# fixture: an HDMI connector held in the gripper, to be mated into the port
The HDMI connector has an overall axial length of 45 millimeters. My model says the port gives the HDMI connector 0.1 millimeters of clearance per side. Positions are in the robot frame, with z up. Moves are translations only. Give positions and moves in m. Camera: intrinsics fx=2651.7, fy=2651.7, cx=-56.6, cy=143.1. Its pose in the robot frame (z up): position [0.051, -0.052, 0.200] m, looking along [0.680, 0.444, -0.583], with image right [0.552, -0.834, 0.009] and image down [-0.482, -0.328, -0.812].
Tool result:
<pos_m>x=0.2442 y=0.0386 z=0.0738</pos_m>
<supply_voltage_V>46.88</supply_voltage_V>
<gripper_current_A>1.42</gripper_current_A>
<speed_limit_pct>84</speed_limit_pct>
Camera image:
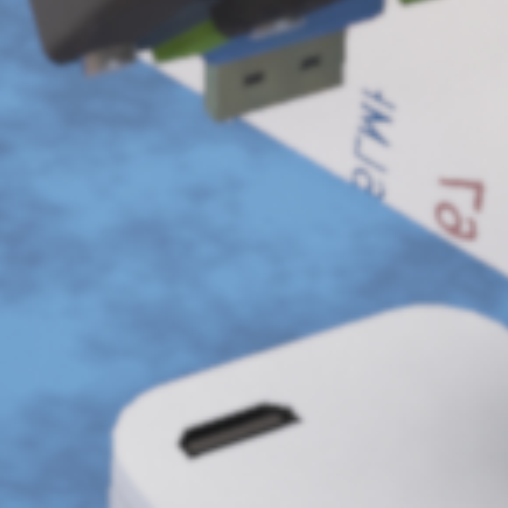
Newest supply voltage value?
46.88 V
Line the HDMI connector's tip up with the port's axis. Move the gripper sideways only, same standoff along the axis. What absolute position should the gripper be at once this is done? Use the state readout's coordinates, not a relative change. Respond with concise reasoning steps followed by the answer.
Now at x=0.2442 y=0.0386 z=0.0738
Move by x=0.0000 y=0.0001 z=0.0000
x: 0.2442 + 0.0000 = 0.2442
y: 0.0386 + 0.0001 = 0.0387
z: 0.0738 + 0.0000 = 0.0738
So: x=0.2442 y=0.0387 z=0.0738
